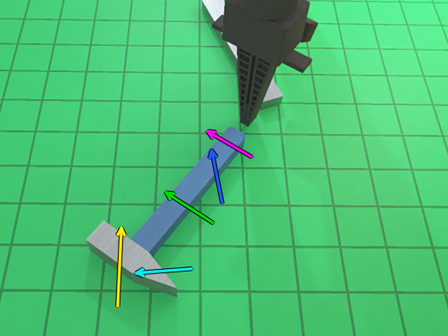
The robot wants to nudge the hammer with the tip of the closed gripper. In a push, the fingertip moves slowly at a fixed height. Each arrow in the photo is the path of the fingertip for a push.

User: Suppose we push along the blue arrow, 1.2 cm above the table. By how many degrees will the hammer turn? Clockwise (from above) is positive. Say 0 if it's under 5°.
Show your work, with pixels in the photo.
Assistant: The push goes from (222, 202) to (211, 150).
In the photo, it goes mostly up.
The center of mass is at (135, 250).
The push's line passes right of the center of mass.
Pushing up, right of the center of mass, turns it counterclockwise.
Answer: -12
